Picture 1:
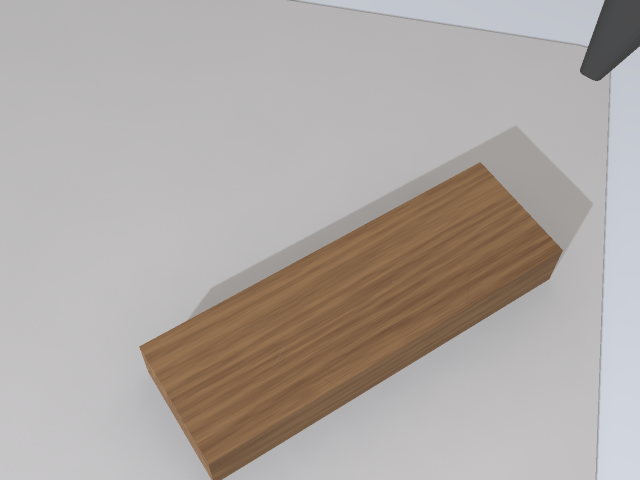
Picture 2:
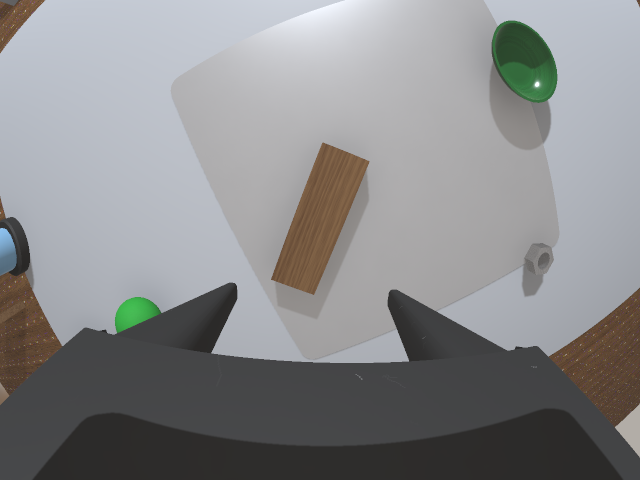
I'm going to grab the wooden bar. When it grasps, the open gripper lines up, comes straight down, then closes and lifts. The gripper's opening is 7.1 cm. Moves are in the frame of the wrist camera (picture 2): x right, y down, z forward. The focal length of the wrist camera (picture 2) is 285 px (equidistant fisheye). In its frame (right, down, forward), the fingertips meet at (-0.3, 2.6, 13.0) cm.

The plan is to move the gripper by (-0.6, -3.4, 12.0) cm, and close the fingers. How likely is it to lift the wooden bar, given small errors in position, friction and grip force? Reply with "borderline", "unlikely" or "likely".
likely

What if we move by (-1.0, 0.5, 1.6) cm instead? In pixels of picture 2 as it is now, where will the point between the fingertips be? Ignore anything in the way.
(294, 298)

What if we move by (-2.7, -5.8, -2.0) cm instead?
(244, 159)
